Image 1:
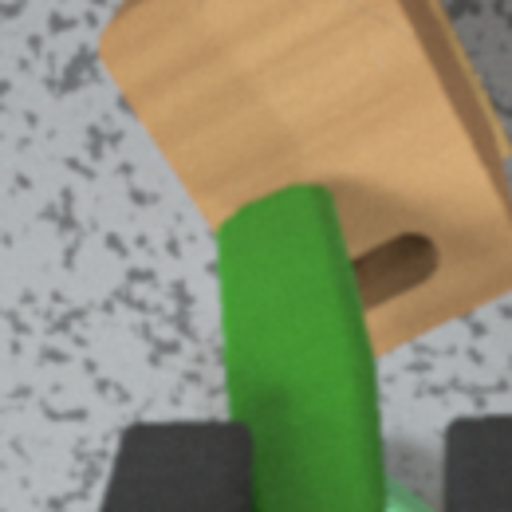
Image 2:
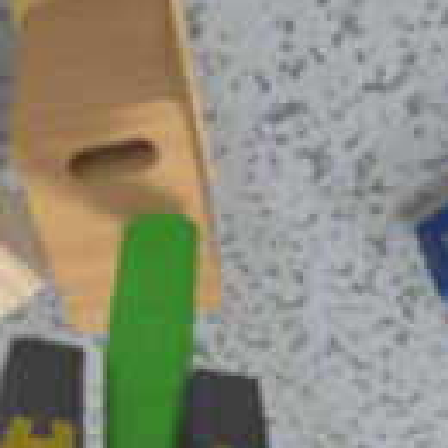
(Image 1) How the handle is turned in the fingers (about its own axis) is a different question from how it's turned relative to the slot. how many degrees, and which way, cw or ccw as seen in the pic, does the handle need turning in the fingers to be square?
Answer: 20° cw
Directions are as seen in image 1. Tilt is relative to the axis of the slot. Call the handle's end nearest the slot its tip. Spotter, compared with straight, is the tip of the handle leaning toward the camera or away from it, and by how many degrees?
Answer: Toward the camera, 2°
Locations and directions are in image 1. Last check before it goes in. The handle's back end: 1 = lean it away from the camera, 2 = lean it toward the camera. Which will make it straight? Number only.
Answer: 2
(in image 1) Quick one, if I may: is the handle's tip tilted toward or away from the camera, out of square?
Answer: Toward
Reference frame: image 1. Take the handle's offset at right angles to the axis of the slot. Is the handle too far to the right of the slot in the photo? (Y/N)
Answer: N
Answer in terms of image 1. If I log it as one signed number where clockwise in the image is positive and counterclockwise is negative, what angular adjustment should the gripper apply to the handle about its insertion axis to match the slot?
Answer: -8°
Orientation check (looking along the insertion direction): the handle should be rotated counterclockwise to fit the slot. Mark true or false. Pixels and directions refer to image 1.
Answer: True
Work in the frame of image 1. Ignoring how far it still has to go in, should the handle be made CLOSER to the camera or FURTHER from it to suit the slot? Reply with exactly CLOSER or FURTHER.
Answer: FURTHER
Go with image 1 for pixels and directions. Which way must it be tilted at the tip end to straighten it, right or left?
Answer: right
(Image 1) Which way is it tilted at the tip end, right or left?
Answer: left
